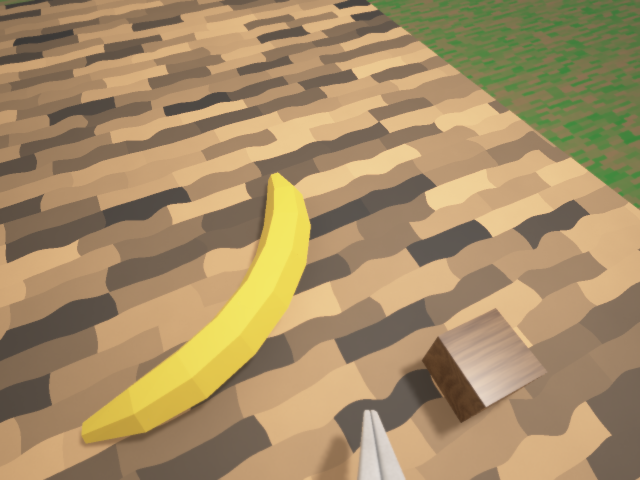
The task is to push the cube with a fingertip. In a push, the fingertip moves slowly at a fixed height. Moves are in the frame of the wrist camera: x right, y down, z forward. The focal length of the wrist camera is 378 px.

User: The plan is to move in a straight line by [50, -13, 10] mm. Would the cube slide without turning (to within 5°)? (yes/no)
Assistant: no
